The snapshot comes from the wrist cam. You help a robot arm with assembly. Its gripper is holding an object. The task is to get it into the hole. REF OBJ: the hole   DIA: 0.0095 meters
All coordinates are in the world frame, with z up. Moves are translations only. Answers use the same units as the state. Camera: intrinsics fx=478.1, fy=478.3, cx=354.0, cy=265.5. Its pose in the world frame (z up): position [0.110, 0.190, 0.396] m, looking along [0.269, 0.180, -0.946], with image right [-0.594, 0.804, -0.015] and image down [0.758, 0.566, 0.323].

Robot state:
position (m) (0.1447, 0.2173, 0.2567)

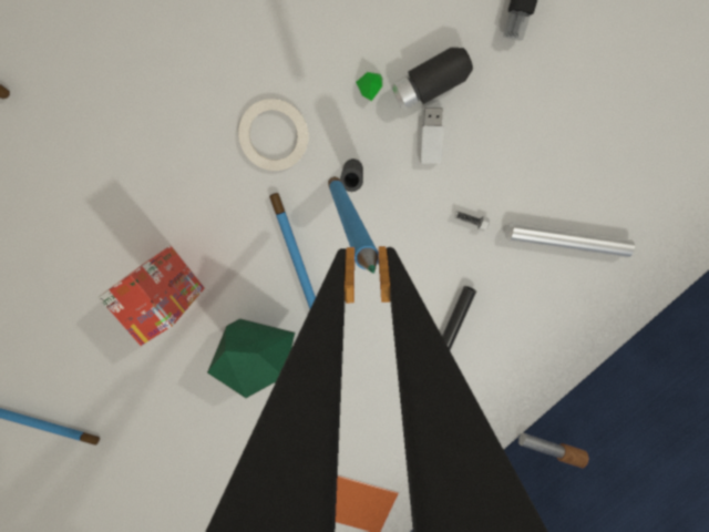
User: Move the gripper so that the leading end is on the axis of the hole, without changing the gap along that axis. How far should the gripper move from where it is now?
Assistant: (-0.0042, 0.0086, 0.0000)
